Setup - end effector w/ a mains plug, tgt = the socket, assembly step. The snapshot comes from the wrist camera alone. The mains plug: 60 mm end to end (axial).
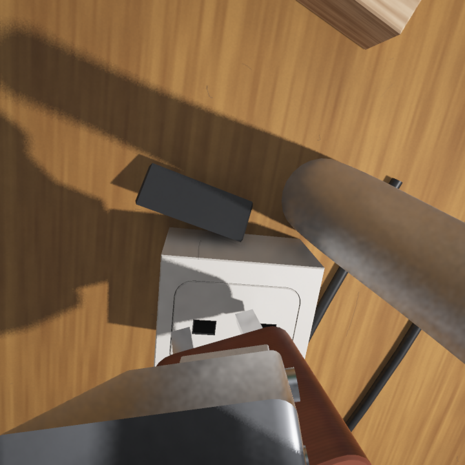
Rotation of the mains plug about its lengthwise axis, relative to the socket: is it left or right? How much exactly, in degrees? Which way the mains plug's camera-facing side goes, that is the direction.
Left, 17°
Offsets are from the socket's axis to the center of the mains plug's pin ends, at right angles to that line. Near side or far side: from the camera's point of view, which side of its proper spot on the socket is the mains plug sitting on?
Near side
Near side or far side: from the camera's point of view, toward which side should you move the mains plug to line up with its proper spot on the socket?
Far side
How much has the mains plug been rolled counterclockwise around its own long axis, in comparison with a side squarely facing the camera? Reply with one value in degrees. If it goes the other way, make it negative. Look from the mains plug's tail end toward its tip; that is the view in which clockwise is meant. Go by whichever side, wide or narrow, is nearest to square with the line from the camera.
-3
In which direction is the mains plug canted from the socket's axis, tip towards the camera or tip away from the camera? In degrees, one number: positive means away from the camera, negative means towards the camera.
-1
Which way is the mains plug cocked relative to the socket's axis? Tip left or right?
Left
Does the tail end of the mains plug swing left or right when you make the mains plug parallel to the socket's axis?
Left
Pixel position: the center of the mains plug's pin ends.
[213, 324]
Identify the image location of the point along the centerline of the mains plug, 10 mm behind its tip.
[218, 342]
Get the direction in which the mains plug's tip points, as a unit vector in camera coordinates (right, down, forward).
[-0.22, -0.30, 0.93]
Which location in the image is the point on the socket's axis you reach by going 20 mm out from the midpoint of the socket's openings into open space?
[240, 367]
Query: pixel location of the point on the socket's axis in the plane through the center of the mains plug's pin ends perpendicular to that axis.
[236, 338]
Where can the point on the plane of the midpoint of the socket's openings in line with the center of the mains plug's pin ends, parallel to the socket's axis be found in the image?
[212, 315]
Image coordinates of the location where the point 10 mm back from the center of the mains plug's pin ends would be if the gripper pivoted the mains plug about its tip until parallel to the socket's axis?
[214, 342]
